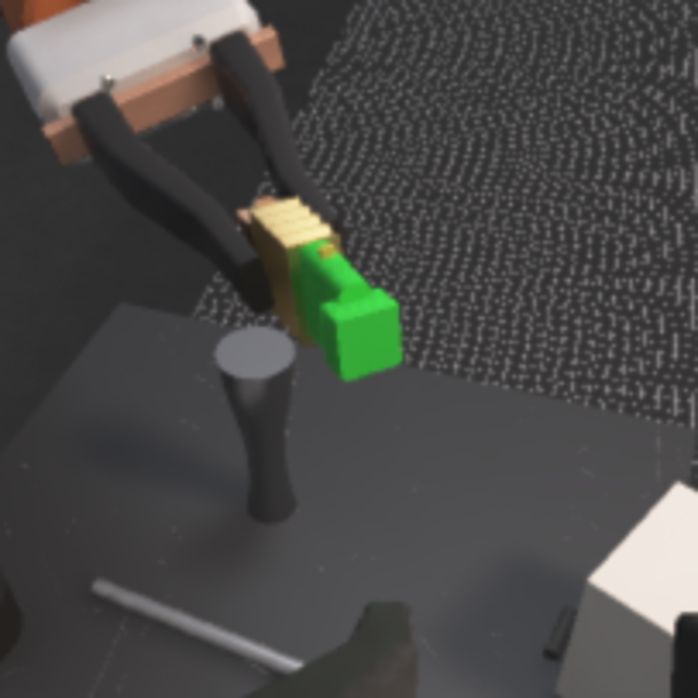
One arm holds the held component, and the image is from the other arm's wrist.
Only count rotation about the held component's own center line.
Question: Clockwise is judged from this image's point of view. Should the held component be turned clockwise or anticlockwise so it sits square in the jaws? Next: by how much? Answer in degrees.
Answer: anticlockwise, 11°
